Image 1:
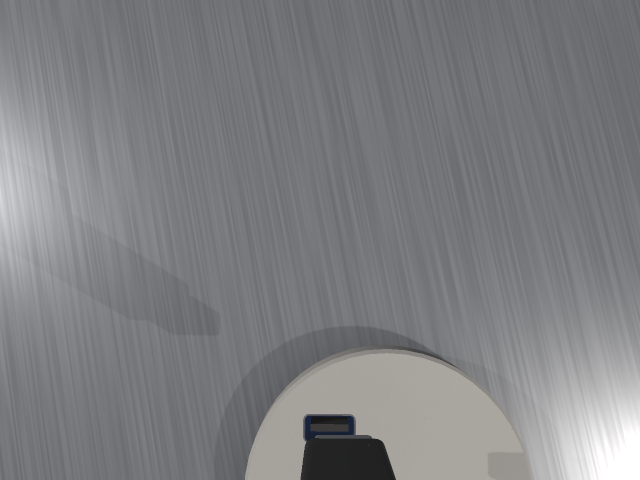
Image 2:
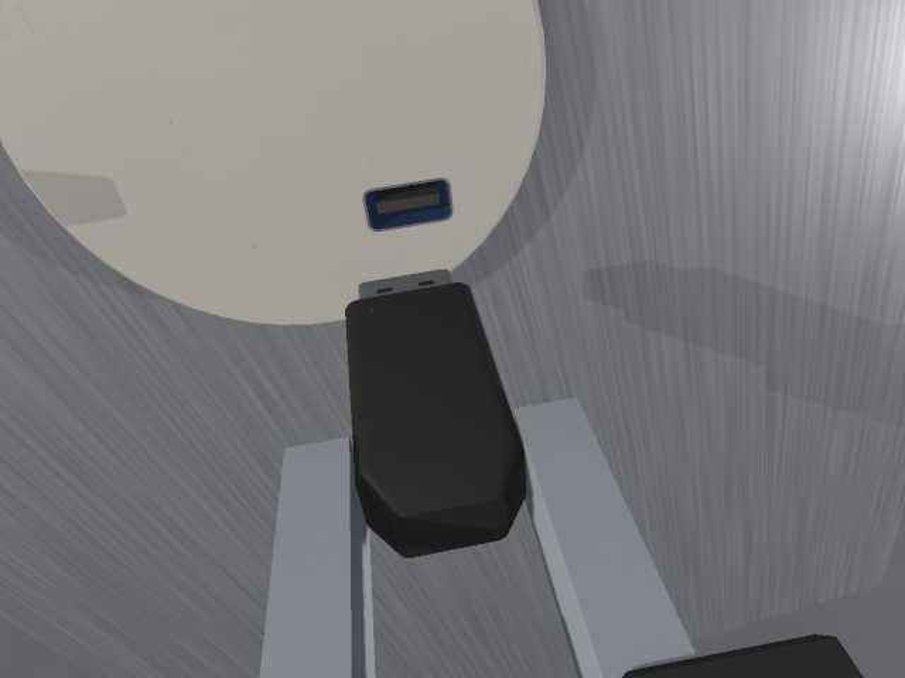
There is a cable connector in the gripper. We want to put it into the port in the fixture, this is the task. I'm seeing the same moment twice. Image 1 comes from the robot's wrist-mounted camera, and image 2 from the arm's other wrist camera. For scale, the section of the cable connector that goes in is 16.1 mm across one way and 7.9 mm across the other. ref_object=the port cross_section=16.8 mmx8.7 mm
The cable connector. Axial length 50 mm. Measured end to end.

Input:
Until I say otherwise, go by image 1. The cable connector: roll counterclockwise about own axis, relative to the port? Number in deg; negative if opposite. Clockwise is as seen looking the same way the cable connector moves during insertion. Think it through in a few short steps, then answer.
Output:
Across its tip, its midline runs from (314, 449) to (372, 449)
Matched to the port, that would run from (314, 449) to (372, 449)
So it's rolled about 0°
Answer: 0
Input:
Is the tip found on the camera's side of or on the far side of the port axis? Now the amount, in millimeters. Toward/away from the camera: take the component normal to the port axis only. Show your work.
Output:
Image 1: tip at (343, 449), port at (329, 428)
Image 2: tip at (406, 293), port at (408, 205)
Let g be the gap along the axis, d the offset away from image 1's camera, and s the offset to the right in image 1
s ≈ 4.0 mm
In image 1 it looks 5.2 mm out along the axis: 0.35 g + 0.94 d - 0.04 s = 5.2
In image 2 it looks 14.7 mm out along the axis: 0.45 g - 0.89 d - 0.03 s = 14.7
Solving: g = 25.5 mm, d = -3.8 mm
Answer: 3.8 mm to the camera's side
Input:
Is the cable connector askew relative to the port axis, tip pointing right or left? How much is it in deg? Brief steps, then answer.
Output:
Tip at (343, 449)
10 mm back along its center line: (345, 466)
If it were straight, that would be at (345, 466)
The difference has a component of 0.0 px right
At about 3.95 px/mm, that's 0.0 / 3.95 = 0.0 mm
Its back end leans asin(0.0 / 10) = 0° that way
Answer: 0°
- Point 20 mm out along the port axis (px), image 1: (329, 455)
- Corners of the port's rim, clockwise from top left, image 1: (304, 415), (354, 415), (354, 442), (304, 441)
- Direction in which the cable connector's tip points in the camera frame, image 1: [0.02, 0.07, 1.00]
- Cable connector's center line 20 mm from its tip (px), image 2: (420, 366)
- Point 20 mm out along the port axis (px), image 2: (421, 255)
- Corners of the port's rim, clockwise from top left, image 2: (363, 192), (447, 178), (451, 217), (371, 230)
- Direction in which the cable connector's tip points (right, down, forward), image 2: [-0.16, -0.60, 0.78]
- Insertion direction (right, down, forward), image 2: [-0.16, -0.60, 0.78]
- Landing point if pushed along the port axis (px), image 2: (393, 225)
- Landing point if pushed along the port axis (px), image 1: (340, 416)
